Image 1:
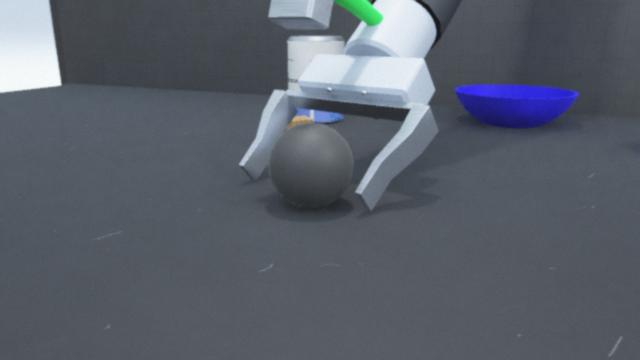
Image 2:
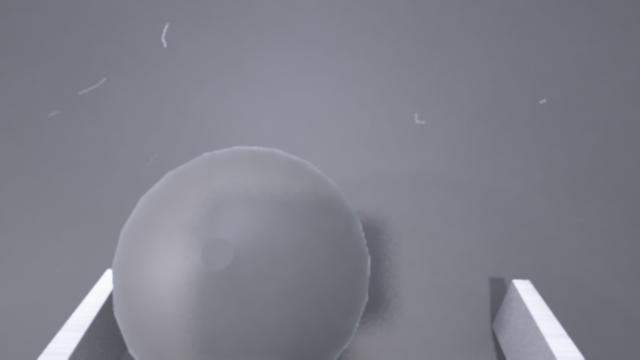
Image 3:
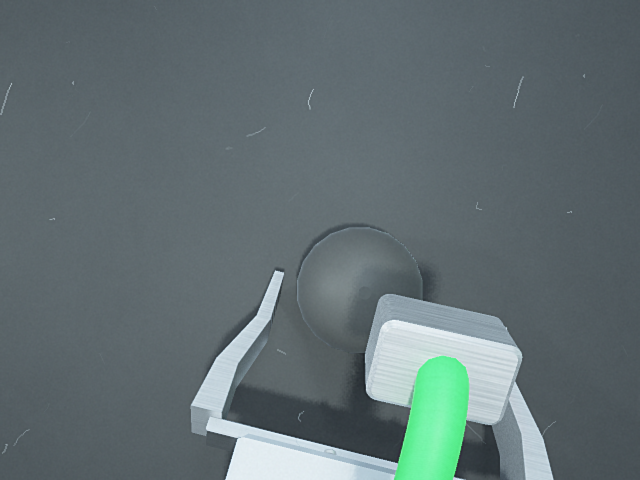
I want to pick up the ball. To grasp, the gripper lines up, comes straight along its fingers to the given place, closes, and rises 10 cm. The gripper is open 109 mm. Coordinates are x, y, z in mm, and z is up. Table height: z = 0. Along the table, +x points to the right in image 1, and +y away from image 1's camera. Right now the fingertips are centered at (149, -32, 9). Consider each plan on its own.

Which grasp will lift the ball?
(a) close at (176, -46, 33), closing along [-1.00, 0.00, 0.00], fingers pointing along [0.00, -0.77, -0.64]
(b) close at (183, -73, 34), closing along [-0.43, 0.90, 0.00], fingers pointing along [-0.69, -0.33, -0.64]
(a)

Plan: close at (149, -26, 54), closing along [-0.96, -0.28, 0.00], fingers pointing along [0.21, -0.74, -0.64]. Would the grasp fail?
Yes.

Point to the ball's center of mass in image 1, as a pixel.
(311, 165)

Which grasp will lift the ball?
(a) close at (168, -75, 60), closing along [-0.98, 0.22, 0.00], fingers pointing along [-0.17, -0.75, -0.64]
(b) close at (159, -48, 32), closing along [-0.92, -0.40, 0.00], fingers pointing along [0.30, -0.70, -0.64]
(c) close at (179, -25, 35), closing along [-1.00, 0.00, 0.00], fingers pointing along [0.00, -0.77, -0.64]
(b)

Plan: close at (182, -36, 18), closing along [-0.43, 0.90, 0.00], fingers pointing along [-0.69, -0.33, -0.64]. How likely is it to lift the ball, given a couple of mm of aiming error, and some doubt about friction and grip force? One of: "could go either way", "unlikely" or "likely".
unlikely

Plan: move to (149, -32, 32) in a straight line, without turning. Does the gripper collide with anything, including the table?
No.

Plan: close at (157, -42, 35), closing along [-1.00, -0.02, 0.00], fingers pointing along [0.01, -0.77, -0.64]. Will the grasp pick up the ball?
Yes.

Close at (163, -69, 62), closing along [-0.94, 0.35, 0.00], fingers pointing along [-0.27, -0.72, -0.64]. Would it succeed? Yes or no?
No

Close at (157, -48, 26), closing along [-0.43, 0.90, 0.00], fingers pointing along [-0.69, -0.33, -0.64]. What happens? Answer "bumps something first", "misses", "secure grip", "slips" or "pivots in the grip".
secure grip

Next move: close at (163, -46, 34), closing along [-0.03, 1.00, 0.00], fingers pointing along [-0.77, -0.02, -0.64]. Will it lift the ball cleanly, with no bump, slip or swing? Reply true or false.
true

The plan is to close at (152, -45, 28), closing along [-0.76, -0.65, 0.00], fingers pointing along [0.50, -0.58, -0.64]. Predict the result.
It's held firmly, and lifts cleanly.
